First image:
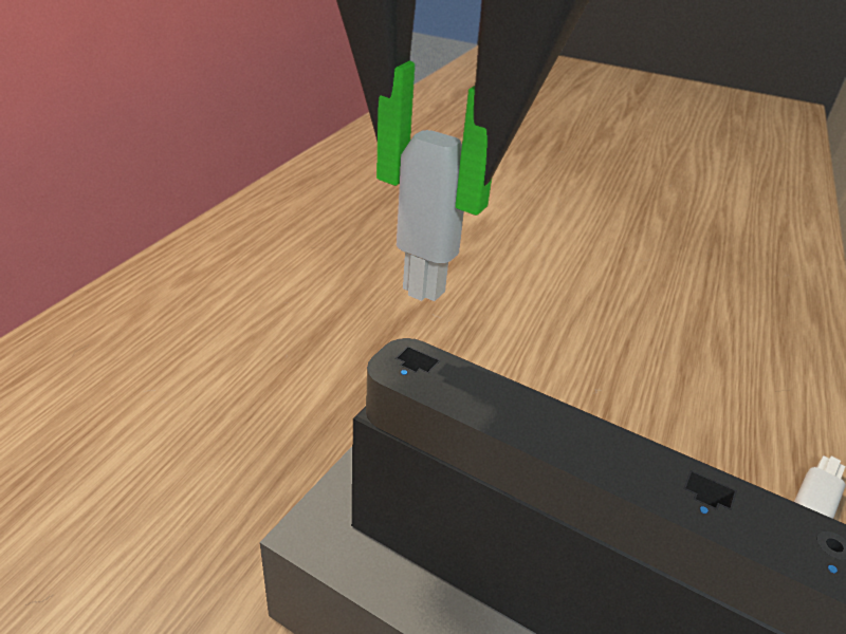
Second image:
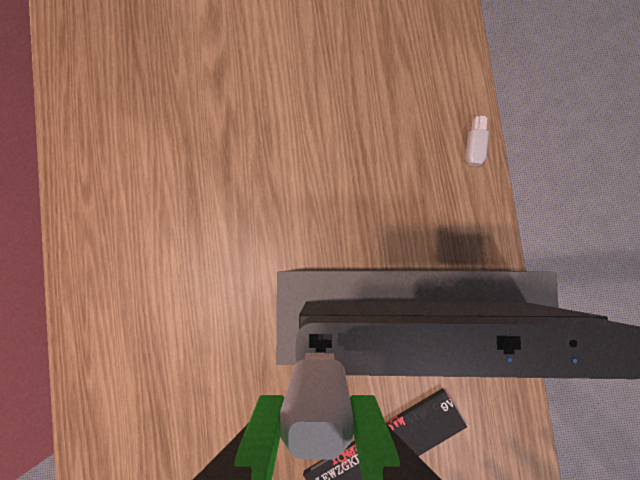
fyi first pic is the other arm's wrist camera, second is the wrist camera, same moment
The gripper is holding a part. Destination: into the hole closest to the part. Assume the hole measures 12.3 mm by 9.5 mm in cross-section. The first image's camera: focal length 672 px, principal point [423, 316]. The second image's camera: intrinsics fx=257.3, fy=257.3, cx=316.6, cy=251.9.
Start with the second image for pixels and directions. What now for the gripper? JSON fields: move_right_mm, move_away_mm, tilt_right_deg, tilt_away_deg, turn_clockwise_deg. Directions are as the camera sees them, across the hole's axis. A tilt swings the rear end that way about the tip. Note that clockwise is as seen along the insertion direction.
{"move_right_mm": -0.2, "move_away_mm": -0.2, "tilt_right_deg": 0, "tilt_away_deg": 0, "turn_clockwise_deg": 0}
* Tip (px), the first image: [423, 290]
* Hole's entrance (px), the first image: [417, 359]
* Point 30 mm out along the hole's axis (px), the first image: [424, 285]
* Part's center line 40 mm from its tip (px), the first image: [434, 171]
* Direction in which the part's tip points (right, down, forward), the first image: [-0.07, 0.80, 0.59]
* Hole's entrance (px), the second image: [320, 341]
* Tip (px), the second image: [319, 361]
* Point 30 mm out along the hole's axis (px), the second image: [319, 361]
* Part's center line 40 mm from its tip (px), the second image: [316, 415]
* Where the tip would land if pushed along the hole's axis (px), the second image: [320, 341]
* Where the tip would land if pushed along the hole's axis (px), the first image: [417, 359]
